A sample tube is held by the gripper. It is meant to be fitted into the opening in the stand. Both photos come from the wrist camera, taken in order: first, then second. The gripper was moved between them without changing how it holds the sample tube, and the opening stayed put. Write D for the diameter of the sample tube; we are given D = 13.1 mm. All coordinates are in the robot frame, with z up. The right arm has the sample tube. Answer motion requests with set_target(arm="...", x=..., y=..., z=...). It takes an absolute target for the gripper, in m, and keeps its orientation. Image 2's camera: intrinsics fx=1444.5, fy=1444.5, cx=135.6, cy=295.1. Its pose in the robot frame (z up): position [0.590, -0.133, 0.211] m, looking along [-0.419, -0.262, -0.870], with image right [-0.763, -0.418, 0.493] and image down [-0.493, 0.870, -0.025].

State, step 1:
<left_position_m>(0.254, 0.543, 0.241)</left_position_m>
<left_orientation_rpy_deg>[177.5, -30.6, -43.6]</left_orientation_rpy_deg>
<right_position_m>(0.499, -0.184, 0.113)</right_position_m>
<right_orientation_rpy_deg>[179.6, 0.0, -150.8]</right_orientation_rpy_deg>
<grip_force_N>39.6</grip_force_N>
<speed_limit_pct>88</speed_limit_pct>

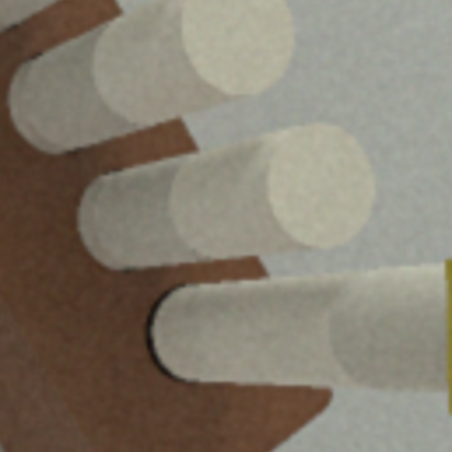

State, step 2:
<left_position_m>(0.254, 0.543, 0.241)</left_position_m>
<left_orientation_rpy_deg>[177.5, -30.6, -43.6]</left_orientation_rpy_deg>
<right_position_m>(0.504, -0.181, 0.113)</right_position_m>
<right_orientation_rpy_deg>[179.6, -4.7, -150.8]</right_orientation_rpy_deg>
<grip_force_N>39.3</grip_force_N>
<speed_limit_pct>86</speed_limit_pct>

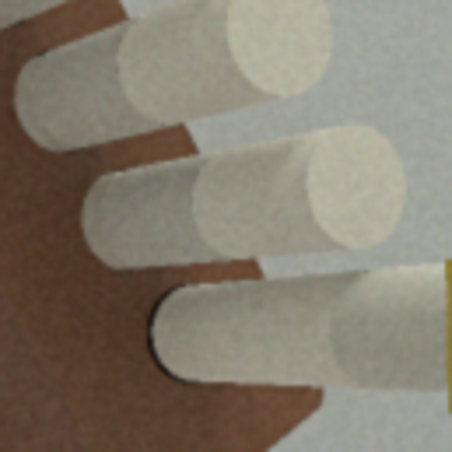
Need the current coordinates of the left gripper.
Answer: (0.254, 0.543, 0.241)

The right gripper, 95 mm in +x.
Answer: set_target(arm="right", x=0.599, y=-0.181, z=0.113)
